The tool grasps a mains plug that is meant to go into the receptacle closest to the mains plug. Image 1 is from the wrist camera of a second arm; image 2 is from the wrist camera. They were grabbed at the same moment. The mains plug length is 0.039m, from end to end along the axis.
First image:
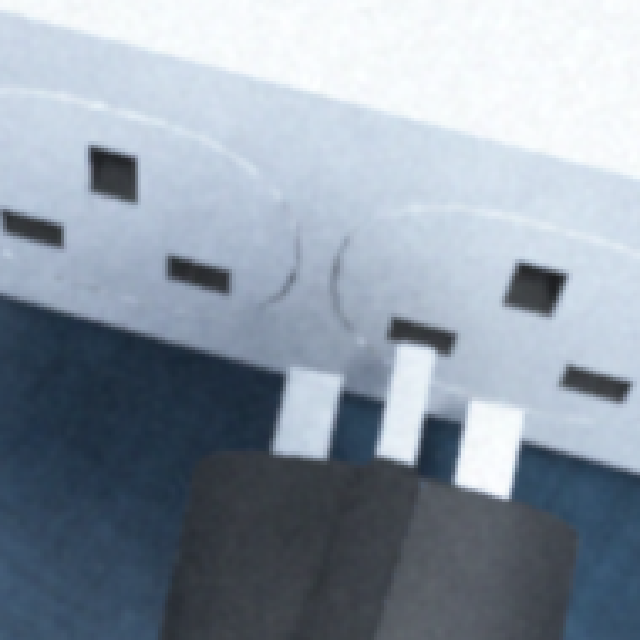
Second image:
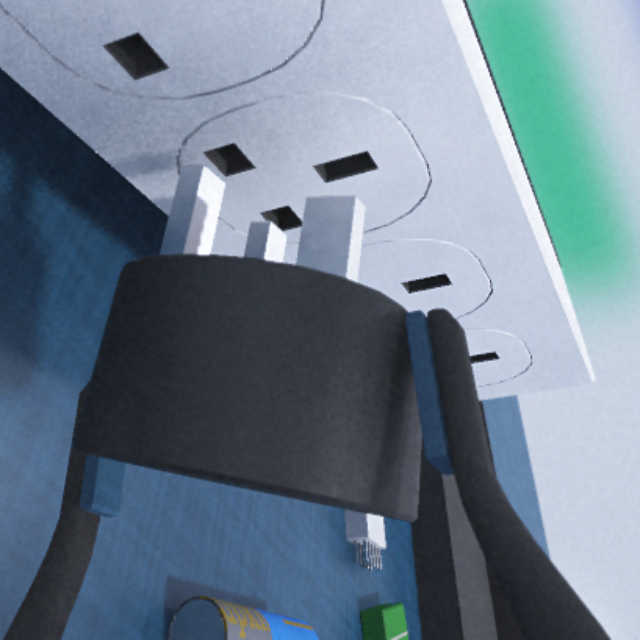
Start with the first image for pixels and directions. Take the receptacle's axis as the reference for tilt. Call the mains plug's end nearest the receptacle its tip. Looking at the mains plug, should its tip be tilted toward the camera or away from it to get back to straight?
away

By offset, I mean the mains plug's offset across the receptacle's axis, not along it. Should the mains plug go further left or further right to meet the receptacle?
right

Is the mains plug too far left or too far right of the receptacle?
left

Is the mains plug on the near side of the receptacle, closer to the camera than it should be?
Yes

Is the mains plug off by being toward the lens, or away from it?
Toward the lens, 2 mm.

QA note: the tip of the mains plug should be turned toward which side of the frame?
Right
